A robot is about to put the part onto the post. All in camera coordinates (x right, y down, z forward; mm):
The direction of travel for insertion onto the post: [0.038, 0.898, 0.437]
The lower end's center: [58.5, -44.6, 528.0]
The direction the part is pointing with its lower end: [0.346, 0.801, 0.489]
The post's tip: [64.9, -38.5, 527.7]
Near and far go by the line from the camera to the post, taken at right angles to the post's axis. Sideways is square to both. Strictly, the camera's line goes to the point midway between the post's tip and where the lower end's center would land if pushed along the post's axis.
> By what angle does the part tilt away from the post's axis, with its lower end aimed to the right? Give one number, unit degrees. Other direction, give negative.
+17
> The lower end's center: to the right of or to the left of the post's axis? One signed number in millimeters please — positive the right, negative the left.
-6.4
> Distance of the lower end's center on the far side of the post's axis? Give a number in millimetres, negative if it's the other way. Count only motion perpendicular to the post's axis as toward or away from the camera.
+2.2
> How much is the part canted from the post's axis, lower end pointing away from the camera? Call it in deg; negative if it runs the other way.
+7
